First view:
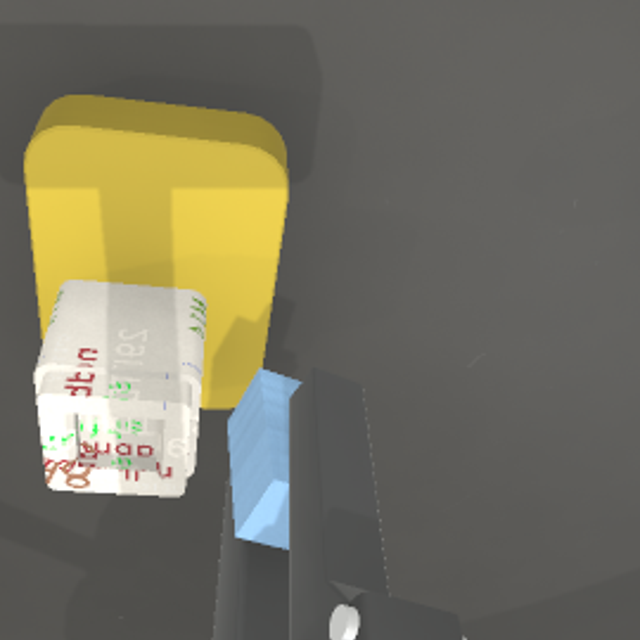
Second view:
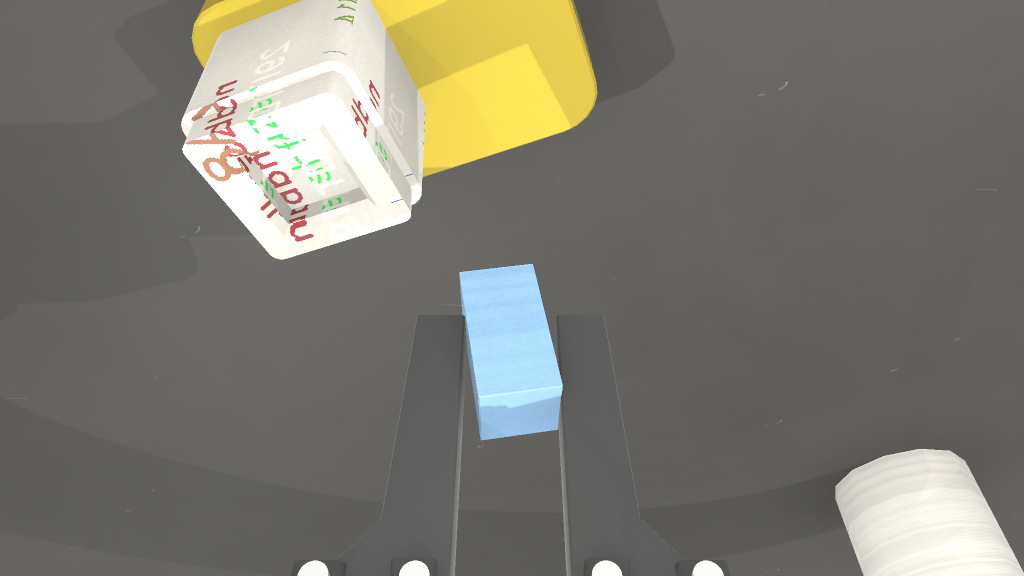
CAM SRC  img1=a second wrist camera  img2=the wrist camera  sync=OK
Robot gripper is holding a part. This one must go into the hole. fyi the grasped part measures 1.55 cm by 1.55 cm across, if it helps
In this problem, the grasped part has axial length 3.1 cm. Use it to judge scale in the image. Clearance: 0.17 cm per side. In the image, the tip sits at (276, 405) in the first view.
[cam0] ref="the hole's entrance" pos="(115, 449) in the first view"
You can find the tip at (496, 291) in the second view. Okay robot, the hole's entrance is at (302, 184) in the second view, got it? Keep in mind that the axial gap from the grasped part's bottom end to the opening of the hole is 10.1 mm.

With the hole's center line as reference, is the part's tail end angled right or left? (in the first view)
Right
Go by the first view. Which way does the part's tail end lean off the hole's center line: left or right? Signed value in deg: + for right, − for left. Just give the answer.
4
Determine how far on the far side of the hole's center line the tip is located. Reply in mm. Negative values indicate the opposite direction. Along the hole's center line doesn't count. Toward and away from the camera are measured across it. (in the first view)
-28
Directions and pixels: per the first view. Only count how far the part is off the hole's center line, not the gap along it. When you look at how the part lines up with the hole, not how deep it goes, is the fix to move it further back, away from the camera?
Yes
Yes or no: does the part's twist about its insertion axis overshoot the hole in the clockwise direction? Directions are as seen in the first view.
Yes
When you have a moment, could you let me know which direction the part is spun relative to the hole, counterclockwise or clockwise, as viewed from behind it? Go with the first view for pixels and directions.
Clockwise
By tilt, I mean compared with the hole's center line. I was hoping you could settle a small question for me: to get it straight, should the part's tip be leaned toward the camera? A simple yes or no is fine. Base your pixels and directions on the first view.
Yes
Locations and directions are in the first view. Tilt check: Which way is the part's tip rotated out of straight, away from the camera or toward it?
The tip is rotated 5° away from the camera.
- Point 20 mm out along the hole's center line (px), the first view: (104, 518)
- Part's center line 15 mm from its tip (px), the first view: (284, 456)
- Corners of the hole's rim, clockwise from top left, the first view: (72, 418), (156, 424), (155, 476), (76, 472)
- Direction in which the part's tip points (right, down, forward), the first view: [-0.11, -0.63, 0.77]
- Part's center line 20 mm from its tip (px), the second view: (511, 367)
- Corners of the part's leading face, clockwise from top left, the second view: (459, 271), (532, 263), (530, 310), (462, 318)
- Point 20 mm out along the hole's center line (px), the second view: (286, 254)
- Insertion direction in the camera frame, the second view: [-0.05, -0.73, 0.68]
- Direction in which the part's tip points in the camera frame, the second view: [-0.16, -0.74, 0.66]
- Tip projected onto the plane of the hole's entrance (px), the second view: (494, 258)
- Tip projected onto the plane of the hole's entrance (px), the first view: (275, 372)
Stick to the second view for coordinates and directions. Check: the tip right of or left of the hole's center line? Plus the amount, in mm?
Right, 41 mm
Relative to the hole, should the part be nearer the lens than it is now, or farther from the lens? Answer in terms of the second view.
Nearer
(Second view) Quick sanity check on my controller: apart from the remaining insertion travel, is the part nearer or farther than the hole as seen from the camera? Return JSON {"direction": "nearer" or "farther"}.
{"direction": "farther"}
